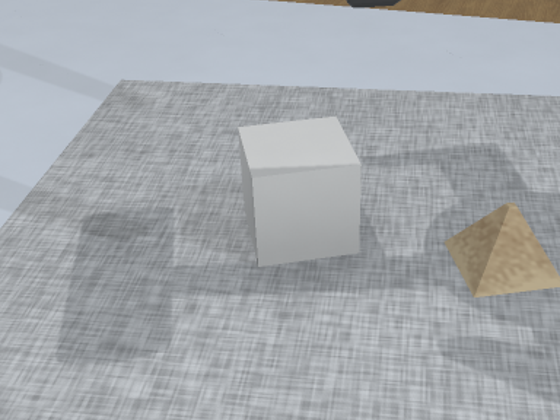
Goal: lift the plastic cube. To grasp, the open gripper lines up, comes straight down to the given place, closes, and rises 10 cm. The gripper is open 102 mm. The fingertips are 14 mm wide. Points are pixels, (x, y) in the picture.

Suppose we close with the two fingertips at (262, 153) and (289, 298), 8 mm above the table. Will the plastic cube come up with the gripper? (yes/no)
yes
